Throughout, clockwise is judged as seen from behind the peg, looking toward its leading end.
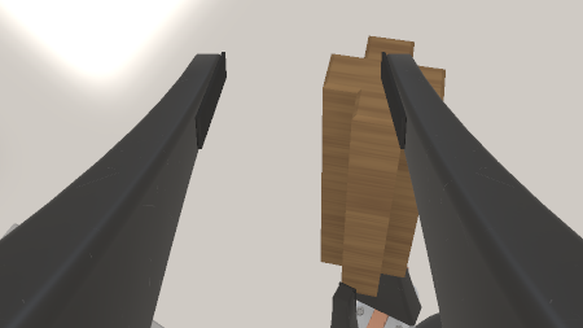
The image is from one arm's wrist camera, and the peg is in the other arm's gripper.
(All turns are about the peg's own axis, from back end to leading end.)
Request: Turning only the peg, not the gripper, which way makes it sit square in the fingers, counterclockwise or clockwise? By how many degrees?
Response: 16° counterclockwise
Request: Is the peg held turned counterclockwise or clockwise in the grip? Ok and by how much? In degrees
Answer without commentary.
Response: 16° clockwise
